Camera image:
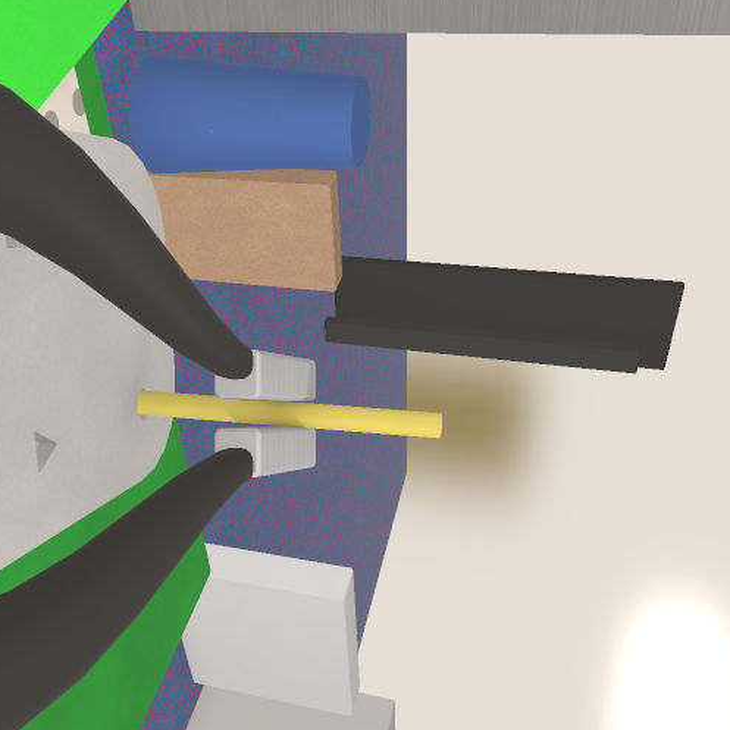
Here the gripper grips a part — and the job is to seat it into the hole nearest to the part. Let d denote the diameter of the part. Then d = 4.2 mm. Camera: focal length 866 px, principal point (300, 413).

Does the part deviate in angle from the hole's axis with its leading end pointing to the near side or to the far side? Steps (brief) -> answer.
If it were straight, the part would be seen about 63° from end-on
It's seen about 75° from end-on
Its tail end leans 75 - 63 = 12° to the far side, so its leading end points to the near side
Final answer: near side
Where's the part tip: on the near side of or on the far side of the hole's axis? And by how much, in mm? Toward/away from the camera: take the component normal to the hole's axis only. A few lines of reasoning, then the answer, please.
Leading end at (140, 402), hole at (144, 403)
Gap along the axis ≈ 0.6 mm
Pushed straight in, it lands at (137, 402)
Its miss has a component of 7.5 px to the near side
Scale that way ≈ 2.64 px/mm
Offset = 7.5 / 2.64 = 2.8 mm
Final answer: near side, 2.8 mm
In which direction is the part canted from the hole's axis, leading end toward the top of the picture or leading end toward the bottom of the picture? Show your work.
Leading end at (140, 402)
50 mm back along its center line: (433, 425)
If it were straight, that would be at (432, 407)
The difference has a component of 18.9 px toward the bottom of the picture
At about 6.21 px/mm, that's 18.9 / 6.21 = 3.0 mm
Its tail end leans asin(3.0 / 50) = 3° that way, so its leading end points toward the top of the picture
Final answer: up
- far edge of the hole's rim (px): (151, 404)
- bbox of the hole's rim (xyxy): [138, 389, 151, 418]
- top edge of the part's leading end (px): (141, 390)
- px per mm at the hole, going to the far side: 2.6
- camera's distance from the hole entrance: 15.4 cm
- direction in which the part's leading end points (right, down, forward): [-0.99, -0.08, 0.08]
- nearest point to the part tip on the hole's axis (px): (147, 403)
